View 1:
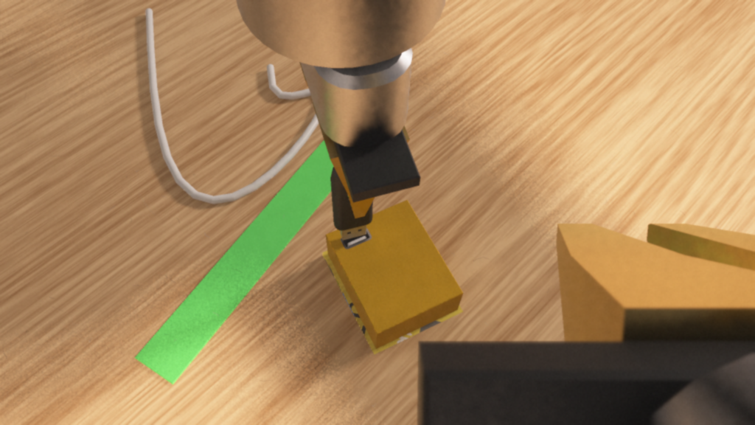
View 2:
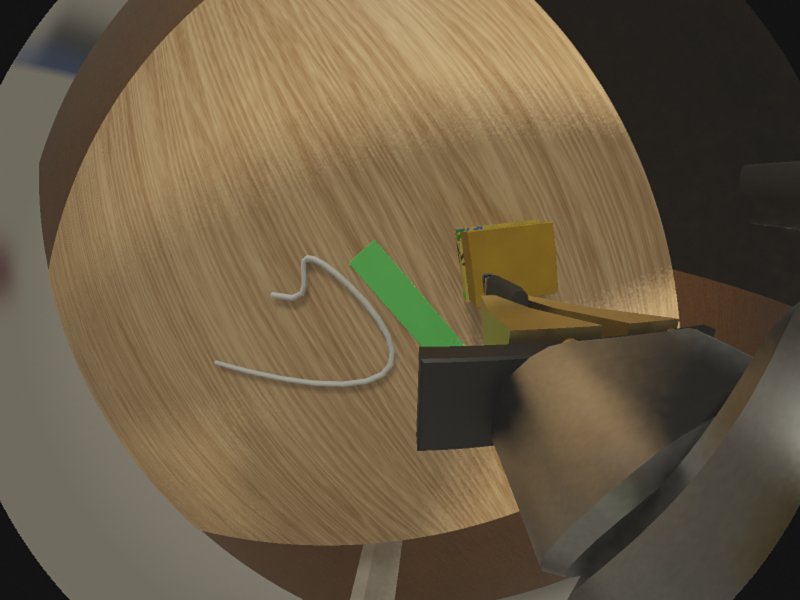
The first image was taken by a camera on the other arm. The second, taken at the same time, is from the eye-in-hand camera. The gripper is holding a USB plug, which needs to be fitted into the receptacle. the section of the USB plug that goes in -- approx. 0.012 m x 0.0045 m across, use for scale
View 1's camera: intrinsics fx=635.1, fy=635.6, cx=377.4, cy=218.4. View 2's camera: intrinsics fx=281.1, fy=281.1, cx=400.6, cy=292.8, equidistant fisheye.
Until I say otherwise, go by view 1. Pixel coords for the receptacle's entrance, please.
[356, 238]
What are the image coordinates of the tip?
[353, 233]
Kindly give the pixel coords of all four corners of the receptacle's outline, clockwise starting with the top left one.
[342, 239], [365, 229], [370, 237], [346, 247]
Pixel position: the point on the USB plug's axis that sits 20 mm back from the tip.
[352, 211]
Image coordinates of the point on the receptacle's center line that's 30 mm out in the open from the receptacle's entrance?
[355, 208]
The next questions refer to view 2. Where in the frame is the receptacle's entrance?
[488, 285]
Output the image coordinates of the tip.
[488, 287]
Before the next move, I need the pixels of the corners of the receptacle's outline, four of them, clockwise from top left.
[483, 275], [491, 274], [493, 294], [485, 296]
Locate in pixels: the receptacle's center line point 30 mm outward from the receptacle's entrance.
[505, 296]
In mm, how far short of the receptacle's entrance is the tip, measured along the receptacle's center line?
3 mm
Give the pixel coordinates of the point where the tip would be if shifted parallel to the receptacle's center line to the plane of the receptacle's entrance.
[486, 286]
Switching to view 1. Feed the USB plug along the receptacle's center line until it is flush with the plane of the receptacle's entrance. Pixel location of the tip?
[353, 236]
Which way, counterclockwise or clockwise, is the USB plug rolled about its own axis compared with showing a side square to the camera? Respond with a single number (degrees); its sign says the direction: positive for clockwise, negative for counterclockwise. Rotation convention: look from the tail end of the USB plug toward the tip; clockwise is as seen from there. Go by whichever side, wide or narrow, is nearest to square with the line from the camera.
-15
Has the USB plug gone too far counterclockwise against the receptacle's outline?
No
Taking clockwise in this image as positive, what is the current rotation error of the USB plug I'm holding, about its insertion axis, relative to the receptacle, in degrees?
+10°
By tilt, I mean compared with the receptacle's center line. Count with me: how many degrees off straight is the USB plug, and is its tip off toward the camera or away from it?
3 degrees, toward the camera.
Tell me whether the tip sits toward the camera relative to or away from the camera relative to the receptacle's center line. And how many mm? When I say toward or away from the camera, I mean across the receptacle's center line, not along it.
Away, 1 mm
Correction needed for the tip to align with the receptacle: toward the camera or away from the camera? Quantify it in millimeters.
Toward, 1 mm
